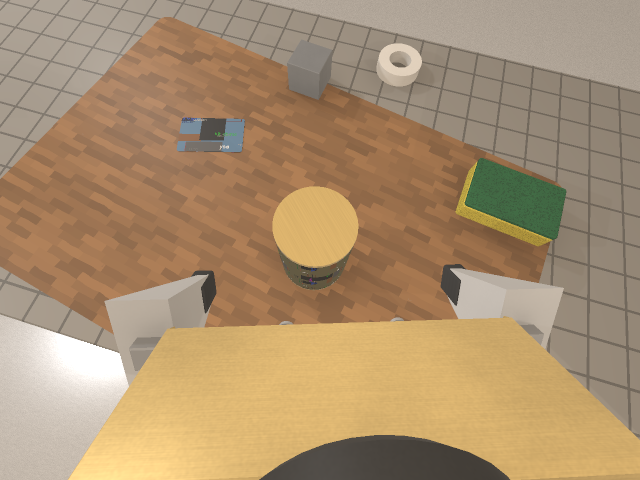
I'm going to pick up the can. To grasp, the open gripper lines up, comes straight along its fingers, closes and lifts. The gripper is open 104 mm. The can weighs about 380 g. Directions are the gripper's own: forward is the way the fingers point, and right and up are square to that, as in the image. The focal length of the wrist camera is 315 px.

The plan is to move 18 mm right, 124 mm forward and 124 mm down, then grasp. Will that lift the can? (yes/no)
no
